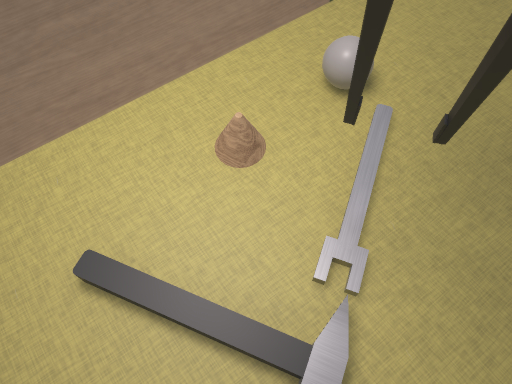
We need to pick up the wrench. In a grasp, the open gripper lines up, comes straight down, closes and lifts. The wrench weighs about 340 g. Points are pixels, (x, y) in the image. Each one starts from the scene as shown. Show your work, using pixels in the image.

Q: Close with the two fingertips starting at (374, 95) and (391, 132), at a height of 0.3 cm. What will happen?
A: Way in: clear.
The fingers overlap it by 0.8 cm from their tips.
They meet a corner or a slope.
That's too steep for friction to hold.
Answer: It slips out as the fingers close.

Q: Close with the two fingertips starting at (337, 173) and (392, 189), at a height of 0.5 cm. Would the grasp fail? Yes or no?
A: Way in: clear.
The fingers overlap it by 0.6 cm from their tips.
Width at the pads: 1.7 cm
Once gripped, the pads press on it head-on.
Weight: about 340 g
Center of mass: (360, 194), 1.6 cm horizontally from the middle of where it's gripped
The pads can hold that.
Answer: No

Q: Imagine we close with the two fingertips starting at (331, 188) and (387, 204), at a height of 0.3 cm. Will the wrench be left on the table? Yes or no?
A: Way in: clear.
The fingers overlap it by 0.8 cm from their tips.
Width at the pads: 1.7 cm
Once gripped, the pads press on it head-on.
Weight: about 340 g
Center of mass: (360, 194), 0.1 cm horizontally from the middle of where it's gripped
The pads can hold that.
Answer: No

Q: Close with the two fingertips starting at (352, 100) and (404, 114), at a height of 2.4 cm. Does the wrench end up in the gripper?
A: Way in: clear.
Between the pads: nothing. They close 1.4 cm short of it.
Answer: No

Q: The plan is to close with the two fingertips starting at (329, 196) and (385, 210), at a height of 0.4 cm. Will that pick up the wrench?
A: Way in: clear.
The fingers overlap it by 0.6 cm from their tips.
Width at the pads: 1.7 cm
Once gripped, the pads press on it head-on.
Weight: about 340 g
Center of mass: (360, 194), 1.0 cm horizontally from the middle of where it's gripped
The pads can hold that.
Answer: Yes.

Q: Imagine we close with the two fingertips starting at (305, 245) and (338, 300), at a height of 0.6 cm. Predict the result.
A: Way in: a finger hits the hammer at (348, 293).
Answer: A finger hits the hammer on the way in.
